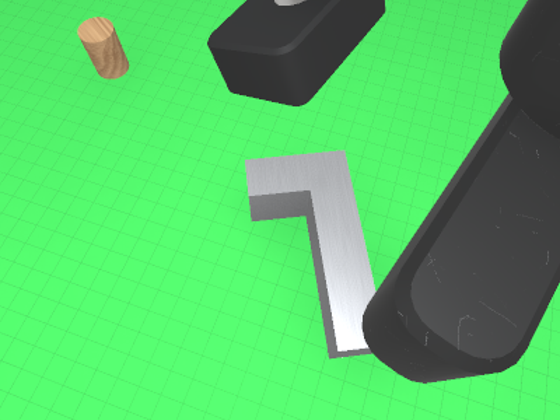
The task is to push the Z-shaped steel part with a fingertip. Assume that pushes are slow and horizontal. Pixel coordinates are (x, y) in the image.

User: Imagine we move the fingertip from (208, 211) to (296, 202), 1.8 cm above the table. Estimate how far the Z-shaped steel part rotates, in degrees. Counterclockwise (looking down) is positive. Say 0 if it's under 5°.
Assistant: -18
